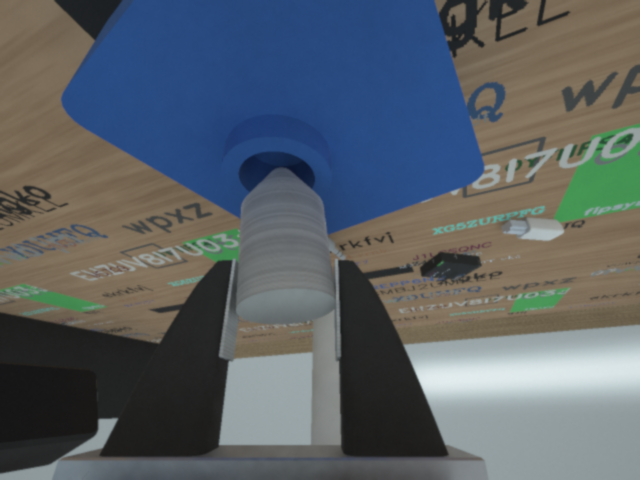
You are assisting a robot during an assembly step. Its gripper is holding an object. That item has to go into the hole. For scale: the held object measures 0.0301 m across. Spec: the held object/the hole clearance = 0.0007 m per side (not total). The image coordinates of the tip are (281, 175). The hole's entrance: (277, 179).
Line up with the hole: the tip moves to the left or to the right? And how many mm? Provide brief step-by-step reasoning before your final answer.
Tip at (281, 175), hole at (277, 179)
Gap along the axis ≈ 2.1 mm
Pushed straight in, it lands at (281, 171)
Its miss has a component of 4.0 px to the right
Scale that way ≈ 2.46 px/mm
Offset = 4.0 / 2.46 = 1.6 mm
Final answer: 1.6 mm left
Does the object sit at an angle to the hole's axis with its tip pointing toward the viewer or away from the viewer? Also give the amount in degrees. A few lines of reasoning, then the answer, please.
If it were straight, the object would be seen about 49° from end-on
It's seen about 45° from end-on
Its back end leans 49 - 45 = 4° toward the viewer, so its tip points away from the viewer
Final answer: 4° away
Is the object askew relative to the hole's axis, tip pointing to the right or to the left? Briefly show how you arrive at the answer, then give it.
Tip at (281, 175)
50 mm back along its center line: (286, 291)
If it were straight, that would be at (274, 295)
The difference has a component of 11.7 px to the right
At about 3.17 px/mm, that's 11.7 / 3.17 = 3.7 mm
Its back end leans asin(3.7 / 50) = 4° that way, so its tip points to the left
Final answer: left
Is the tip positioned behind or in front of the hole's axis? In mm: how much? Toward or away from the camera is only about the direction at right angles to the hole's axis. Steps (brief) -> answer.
Tip at (281, 175), hole at (277, 179)
Gap along the axis ≈ 2.1 mm
Pushed straight in, it lands at (281, 171)
Its miss has a component of 7.9 px toward the viewer
Scale that way ≈ 1.62 px/mm
Offset = 7.9 / 1.62 = 4.9 mm
Final answer: 4.9 mm in front
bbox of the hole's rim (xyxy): [238, 151, 314, 201]
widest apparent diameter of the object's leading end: 22 px
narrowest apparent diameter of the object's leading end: 16 px
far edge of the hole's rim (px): (276, 201)
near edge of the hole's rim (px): (278, 151)
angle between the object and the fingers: 8°
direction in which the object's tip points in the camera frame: [-0.10, -0.84, 0.53]
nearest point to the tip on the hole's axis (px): (277, 183)
